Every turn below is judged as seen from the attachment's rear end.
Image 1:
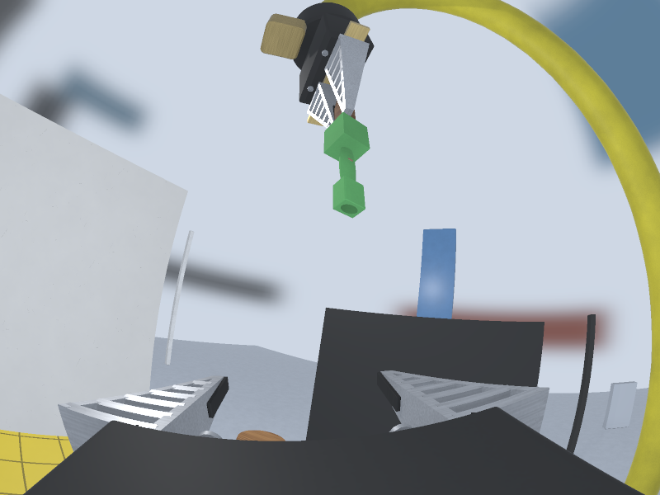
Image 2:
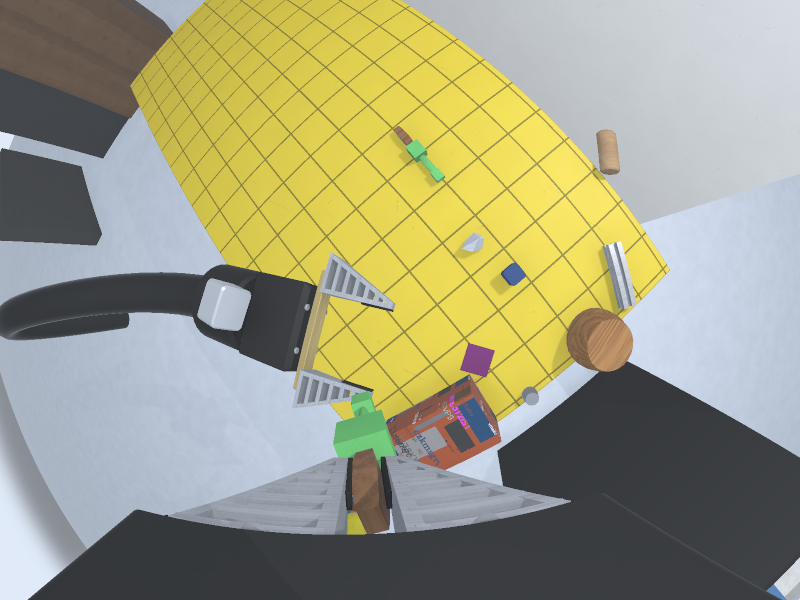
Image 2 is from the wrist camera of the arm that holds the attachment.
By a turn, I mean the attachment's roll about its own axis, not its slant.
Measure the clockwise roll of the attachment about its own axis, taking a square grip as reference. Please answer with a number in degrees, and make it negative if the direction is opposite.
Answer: -16

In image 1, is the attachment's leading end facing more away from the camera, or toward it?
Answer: toward

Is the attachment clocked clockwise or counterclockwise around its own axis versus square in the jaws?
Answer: counterclockwise
